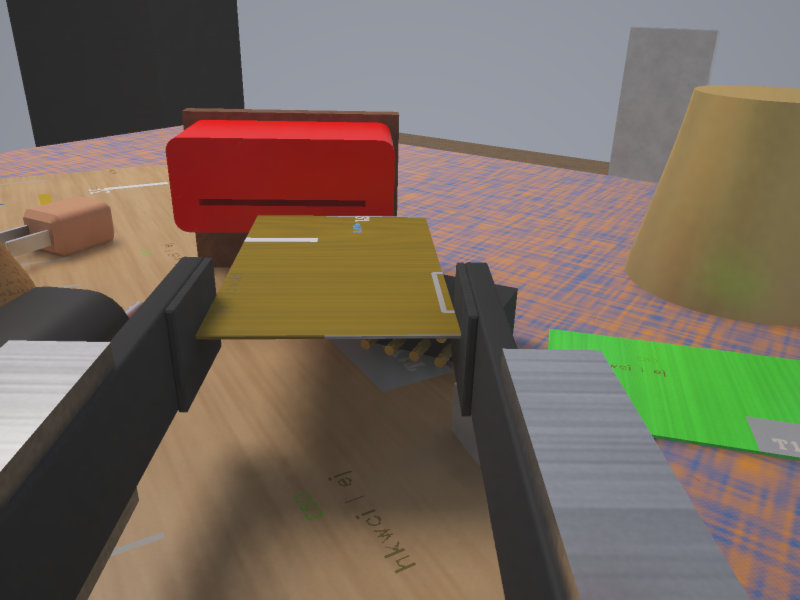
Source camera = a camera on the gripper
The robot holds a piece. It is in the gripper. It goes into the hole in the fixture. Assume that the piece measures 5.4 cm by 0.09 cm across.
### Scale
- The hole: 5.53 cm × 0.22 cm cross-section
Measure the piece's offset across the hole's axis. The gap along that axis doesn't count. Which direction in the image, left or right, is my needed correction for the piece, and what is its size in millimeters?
Left, 19.9 mm
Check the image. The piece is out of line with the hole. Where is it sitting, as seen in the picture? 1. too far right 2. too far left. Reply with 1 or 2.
1
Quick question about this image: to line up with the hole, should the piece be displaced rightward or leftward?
It should be displaced leftward.
